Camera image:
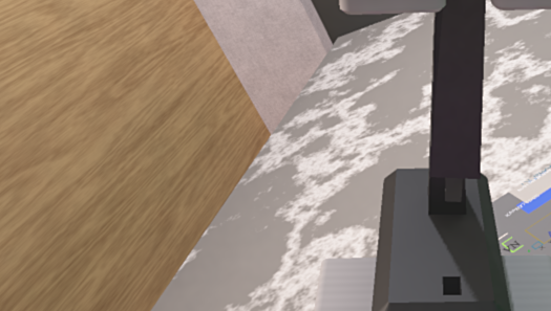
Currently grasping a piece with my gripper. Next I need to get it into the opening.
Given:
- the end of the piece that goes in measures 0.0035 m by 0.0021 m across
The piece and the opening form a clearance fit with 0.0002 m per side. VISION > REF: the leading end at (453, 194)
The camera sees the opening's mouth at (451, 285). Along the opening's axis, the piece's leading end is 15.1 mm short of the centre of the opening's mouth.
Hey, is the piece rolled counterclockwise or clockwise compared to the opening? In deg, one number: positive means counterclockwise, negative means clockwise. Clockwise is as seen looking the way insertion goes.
-3.2
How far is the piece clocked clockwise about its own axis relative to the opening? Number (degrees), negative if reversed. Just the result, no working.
3.2
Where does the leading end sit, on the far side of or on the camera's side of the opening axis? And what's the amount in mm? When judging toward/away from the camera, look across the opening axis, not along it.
Camera's side, 0.2 mm
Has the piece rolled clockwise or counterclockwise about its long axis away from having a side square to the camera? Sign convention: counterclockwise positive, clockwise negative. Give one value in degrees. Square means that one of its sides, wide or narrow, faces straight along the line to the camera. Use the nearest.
1.1
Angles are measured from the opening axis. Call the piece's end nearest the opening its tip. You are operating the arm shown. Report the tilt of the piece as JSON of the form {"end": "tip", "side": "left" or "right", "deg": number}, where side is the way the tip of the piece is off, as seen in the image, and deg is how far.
{"end": "tip", "side": "left", "deg": 2.4}
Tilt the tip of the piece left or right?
Right
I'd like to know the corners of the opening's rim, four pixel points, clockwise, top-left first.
(442, 276), (460, 276), (462, 295), (443, 295)
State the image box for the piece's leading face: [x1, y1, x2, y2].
[444, 186, 461, 202]
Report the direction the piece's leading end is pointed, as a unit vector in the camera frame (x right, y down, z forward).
[-0.03, 0.89, 0.45]
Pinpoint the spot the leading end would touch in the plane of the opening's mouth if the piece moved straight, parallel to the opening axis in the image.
(452, 286)
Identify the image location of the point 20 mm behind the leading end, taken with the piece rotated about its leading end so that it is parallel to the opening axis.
(454, 47)
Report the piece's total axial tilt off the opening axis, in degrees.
2.4°
